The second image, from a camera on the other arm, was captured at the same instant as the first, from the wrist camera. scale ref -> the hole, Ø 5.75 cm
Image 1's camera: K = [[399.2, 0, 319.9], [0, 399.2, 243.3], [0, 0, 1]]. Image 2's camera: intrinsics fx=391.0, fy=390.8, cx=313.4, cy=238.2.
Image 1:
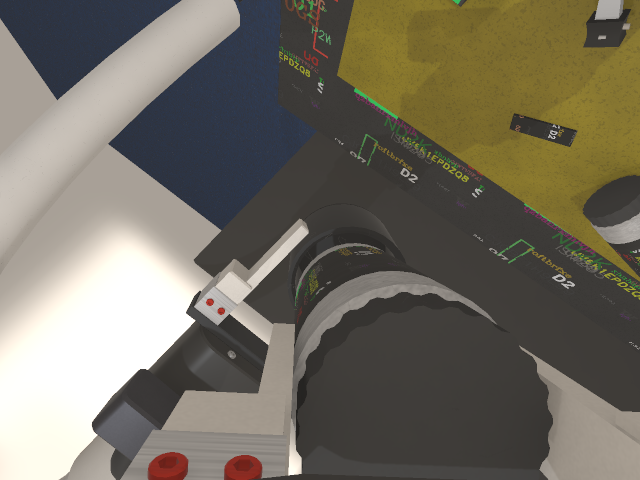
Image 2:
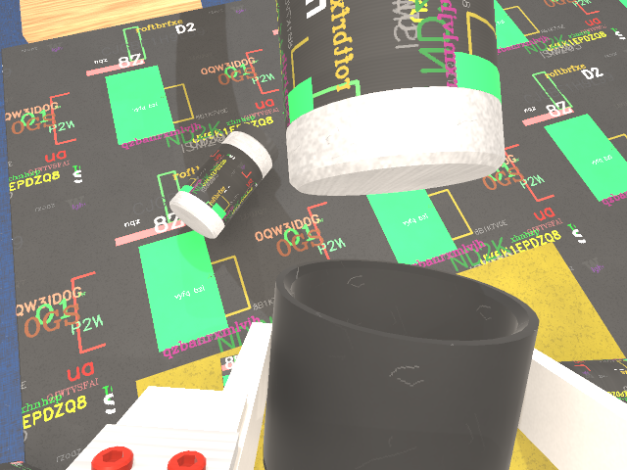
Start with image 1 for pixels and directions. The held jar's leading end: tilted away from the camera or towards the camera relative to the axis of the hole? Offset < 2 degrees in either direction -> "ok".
away
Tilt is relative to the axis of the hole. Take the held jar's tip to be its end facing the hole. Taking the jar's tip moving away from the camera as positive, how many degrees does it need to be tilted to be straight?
-13°
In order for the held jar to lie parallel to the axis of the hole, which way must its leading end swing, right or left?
right
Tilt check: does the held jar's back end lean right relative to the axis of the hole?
yes
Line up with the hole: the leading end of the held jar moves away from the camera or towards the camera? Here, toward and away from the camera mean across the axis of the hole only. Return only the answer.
away
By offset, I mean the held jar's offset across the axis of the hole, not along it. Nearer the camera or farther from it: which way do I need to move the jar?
Farther from it.
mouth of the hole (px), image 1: (348, 284)
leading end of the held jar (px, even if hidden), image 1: (352, 299)
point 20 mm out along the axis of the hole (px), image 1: (352, 302)
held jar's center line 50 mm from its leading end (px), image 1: (371, 334)
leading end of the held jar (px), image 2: (392, 183)
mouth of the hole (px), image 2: (399, 289)
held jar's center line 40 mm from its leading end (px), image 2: (381, 30)
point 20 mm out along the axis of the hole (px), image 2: (409, 214)
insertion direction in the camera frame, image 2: [-0.09, 0.98, 0.18]
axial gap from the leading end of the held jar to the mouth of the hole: 27.6 mm
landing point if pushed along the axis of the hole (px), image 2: (379, 284)
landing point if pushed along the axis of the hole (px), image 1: (347, 275)
